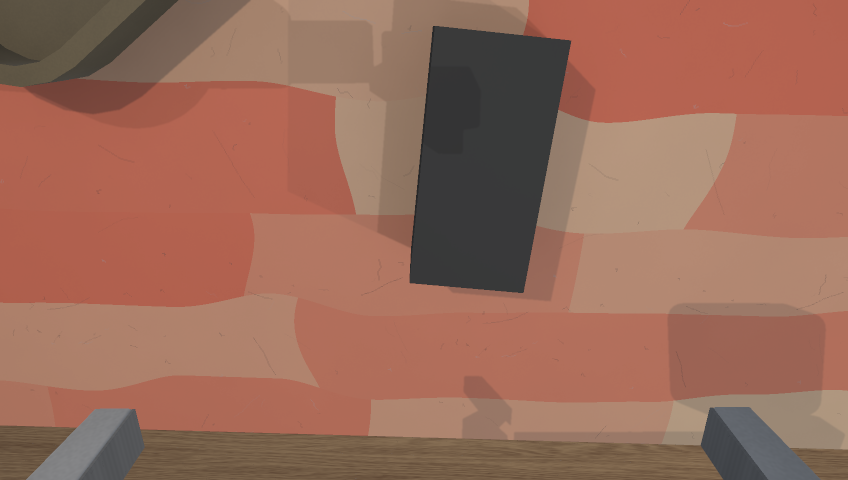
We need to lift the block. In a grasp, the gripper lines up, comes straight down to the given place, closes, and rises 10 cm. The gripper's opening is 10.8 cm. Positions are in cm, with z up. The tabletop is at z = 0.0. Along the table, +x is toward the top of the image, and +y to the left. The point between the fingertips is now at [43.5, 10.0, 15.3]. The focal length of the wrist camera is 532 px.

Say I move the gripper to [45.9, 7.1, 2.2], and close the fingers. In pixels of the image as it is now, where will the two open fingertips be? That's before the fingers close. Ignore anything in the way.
[359, 154] and [627, 154]

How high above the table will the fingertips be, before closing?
2.2 cm

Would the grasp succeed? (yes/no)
yes
